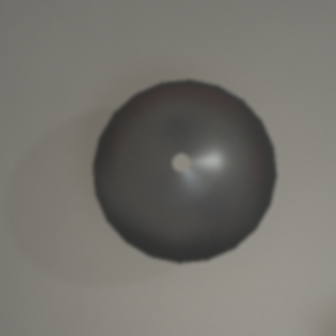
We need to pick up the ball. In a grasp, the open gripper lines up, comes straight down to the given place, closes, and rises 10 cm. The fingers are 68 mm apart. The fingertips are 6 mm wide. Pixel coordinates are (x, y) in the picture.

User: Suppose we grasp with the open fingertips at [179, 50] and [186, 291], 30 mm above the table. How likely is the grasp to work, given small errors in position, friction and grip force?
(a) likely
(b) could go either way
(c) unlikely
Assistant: a
